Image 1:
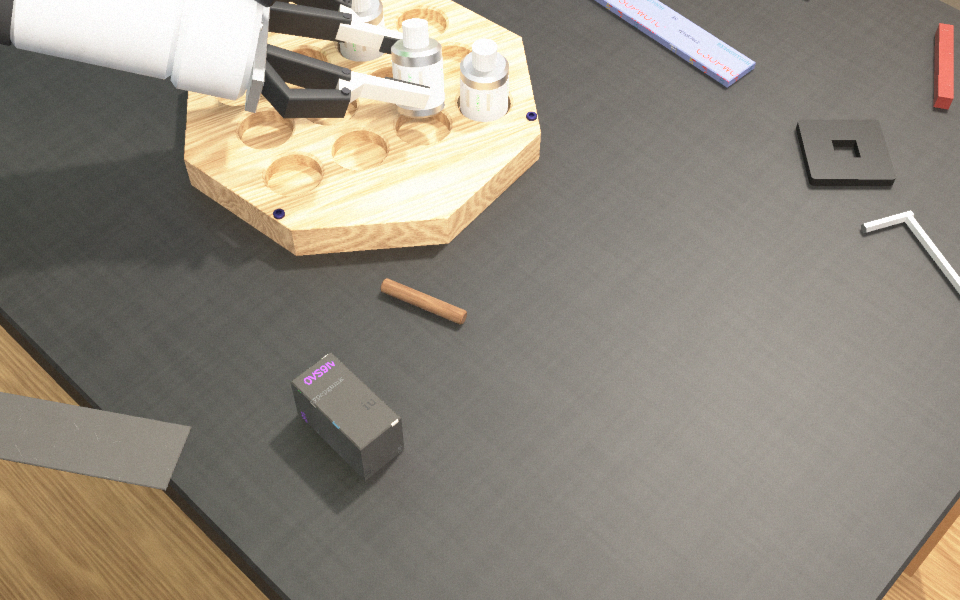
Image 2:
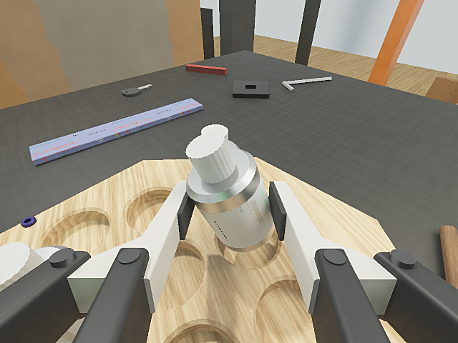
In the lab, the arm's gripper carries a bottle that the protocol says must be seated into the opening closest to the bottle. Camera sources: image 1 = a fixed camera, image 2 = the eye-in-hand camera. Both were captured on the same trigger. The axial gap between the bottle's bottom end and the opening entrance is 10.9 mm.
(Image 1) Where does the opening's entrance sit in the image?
(422, 124)

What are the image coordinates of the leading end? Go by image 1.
(420, 109)

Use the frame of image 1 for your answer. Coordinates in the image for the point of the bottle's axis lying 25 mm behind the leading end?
(417, 67)

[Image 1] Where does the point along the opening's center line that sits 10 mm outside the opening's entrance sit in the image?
(422, 111)

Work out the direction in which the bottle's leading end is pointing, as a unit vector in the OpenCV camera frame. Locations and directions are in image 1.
[0.03, 0.83, 0.56]

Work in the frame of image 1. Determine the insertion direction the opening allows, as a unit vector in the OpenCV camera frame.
[-0.01, 0.60, 0.80]

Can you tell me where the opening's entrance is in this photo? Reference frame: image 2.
(247, 236)

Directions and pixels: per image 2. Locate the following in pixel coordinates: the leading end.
(247, 226)

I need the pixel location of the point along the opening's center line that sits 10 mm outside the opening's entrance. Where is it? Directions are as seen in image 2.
(248, 225)

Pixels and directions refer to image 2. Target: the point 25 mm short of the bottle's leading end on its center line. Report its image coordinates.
(230, 193)

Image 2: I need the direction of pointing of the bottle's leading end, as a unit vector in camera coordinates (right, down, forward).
[0.32, 0.70, 0.64]

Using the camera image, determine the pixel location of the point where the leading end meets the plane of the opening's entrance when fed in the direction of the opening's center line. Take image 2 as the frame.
(246, 238)

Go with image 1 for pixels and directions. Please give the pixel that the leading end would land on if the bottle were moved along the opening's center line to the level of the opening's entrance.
(421, 123)

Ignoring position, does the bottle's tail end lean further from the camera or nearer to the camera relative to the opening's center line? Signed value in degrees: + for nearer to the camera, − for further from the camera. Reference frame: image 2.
+3

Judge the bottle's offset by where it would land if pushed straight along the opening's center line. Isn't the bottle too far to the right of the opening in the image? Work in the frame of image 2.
No

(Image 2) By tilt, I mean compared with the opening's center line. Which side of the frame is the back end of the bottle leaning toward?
Left

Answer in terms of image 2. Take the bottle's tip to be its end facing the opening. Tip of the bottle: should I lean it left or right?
Left.

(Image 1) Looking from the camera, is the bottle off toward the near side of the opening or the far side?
Far side

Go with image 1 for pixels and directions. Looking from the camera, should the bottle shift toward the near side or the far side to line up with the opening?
Near side

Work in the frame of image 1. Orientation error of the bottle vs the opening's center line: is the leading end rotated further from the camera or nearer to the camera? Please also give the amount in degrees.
19° nearer

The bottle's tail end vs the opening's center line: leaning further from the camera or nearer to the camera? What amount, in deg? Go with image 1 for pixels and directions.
19° further
